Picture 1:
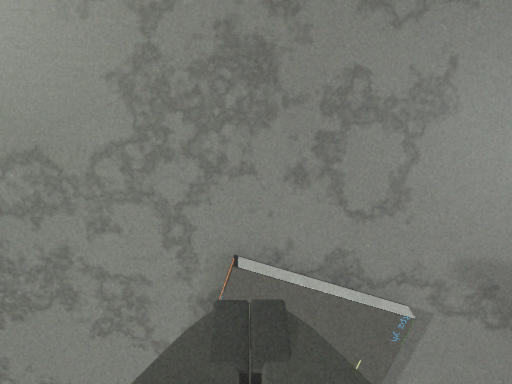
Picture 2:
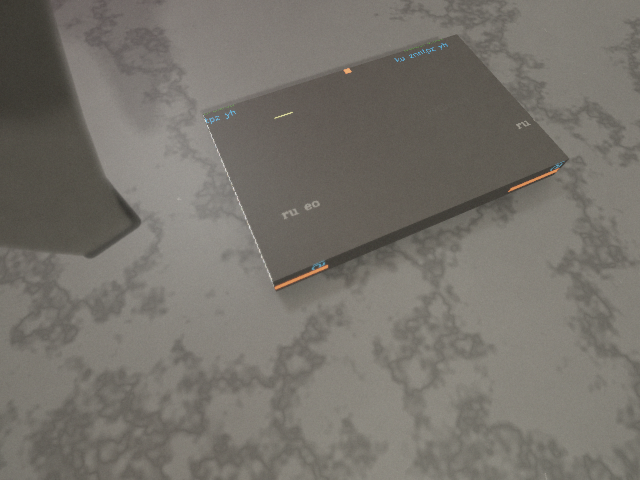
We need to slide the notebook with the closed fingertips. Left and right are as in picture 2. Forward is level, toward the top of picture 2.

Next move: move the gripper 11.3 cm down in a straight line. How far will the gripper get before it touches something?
About 9.0 cm
